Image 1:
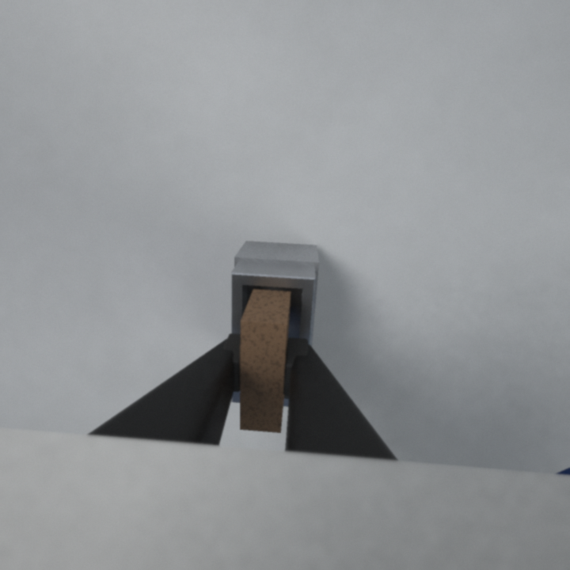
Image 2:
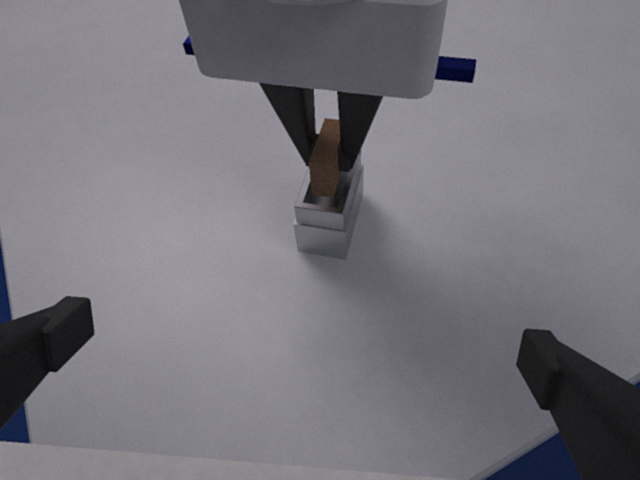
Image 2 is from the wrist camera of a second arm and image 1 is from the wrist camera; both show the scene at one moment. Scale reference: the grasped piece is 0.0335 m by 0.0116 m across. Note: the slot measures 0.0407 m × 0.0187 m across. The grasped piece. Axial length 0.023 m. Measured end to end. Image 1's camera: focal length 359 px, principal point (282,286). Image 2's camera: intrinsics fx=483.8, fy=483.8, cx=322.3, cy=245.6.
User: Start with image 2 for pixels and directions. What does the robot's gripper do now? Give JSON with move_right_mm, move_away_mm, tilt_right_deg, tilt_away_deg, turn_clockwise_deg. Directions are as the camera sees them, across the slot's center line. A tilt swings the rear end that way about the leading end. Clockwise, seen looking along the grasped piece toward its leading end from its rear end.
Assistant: {"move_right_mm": -0.6, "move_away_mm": -2.4, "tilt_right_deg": 0, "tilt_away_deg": 0, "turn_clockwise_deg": 0}
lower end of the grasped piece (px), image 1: (270,338)
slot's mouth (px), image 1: (270,345)
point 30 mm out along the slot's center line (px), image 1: (258,404)
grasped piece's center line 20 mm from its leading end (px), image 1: (263,373)
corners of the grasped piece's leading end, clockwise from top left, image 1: (253,289), (290,291), (285,384), (251,381)
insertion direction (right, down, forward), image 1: [0.06, -0.34, 0.94]
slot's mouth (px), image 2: (329,176)
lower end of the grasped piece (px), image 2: (329,173)
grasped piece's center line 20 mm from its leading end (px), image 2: (328,145)
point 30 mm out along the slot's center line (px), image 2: (326,133)
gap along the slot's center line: 0 mm
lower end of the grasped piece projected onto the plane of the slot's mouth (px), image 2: (329,173)
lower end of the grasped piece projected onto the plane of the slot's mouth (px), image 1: (270,338)

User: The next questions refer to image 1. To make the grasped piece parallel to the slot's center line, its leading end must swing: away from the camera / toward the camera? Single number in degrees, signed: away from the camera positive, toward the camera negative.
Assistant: 0
